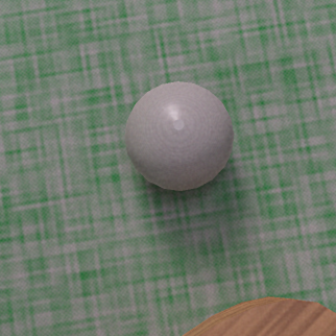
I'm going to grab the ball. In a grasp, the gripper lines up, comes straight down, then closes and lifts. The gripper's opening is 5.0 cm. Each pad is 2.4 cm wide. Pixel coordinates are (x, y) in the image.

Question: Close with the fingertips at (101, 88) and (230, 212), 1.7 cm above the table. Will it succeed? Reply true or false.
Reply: true
